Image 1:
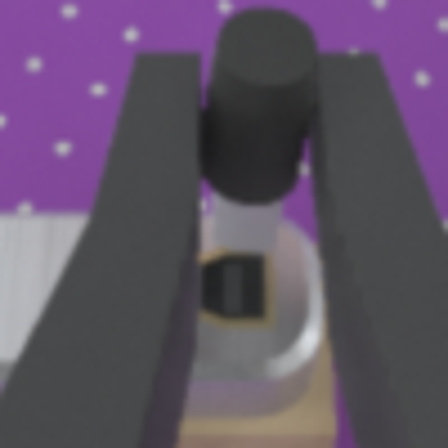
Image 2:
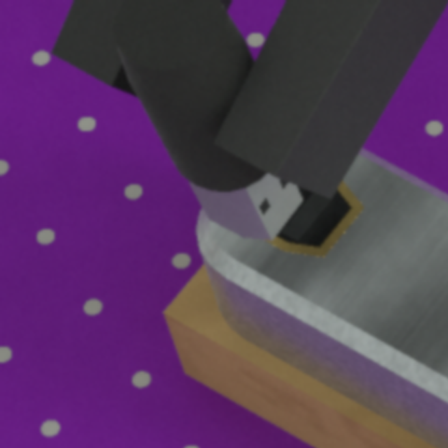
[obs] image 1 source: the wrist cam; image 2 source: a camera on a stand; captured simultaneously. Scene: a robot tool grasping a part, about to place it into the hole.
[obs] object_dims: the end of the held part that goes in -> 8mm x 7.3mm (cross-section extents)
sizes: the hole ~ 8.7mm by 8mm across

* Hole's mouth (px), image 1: (233,286)
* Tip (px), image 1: (242,222)
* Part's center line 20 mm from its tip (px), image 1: (256,124)
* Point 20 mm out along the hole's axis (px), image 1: (233,209)
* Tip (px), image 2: (259,206)
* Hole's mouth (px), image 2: (305,211)
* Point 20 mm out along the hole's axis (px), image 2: (279,103)
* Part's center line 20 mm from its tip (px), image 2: (208,102)
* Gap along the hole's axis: 7 mm
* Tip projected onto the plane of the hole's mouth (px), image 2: (268,240)
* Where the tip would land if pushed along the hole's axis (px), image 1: (242,247)
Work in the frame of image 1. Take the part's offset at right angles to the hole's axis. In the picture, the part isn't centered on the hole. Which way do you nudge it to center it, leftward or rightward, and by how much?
Leftward, 1 mm
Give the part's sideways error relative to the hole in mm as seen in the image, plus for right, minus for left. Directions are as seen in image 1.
+1 mm
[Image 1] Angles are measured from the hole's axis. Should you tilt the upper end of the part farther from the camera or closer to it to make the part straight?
closer
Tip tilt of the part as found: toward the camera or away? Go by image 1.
As found, the tip is tilted 5° toward the camera.
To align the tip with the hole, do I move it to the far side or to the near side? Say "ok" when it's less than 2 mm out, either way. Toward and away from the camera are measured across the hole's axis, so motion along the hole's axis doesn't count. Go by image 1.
Near side
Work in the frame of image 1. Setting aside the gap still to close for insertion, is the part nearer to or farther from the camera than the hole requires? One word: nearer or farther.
farther
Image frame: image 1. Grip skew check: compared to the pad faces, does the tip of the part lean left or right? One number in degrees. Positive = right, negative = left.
-4
